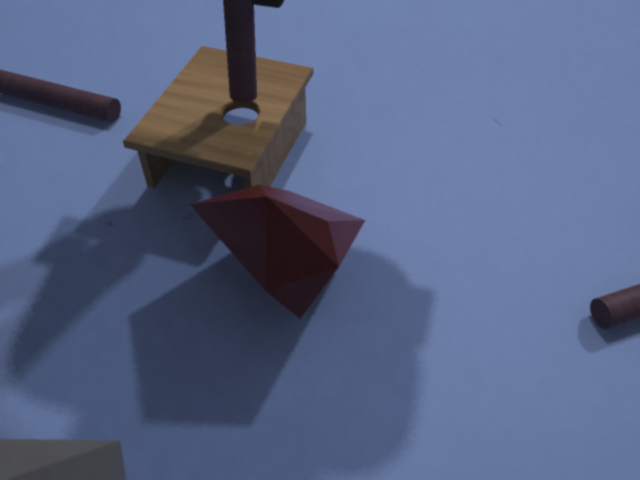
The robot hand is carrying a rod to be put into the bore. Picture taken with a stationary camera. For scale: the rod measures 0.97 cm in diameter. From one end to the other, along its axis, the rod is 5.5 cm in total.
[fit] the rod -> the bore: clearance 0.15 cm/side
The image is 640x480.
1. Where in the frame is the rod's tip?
[243, 95]

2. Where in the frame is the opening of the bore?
[240, 112]

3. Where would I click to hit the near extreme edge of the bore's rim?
[241, 123]

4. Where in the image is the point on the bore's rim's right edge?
[258, 110]

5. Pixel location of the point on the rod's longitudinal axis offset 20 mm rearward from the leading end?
[240, 42]

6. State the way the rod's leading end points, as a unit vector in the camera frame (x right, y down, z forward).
[-0.04, 0.72, 0.70]

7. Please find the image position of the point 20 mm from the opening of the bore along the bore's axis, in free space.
[234, 62]

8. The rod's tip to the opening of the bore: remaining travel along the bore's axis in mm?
3.6 mm

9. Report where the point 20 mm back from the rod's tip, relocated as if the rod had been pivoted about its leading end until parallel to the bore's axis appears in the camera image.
[237, 45]

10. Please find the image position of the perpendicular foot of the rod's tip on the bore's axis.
[239, 103]

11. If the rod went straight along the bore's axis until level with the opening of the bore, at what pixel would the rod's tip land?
[244, 103]

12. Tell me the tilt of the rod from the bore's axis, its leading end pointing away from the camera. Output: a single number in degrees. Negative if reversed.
-4.4

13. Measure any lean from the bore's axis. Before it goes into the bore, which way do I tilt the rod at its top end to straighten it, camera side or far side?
Camera side

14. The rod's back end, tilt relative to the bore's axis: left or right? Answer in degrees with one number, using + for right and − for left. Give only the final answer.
3.0

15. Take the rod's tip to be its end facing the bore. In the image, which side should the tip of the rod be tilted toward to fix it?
Right

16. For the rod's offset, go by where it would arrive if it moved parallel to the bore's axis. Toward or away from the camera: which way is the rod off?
Away from the camera

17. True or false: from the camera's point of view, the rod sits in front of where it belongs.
False
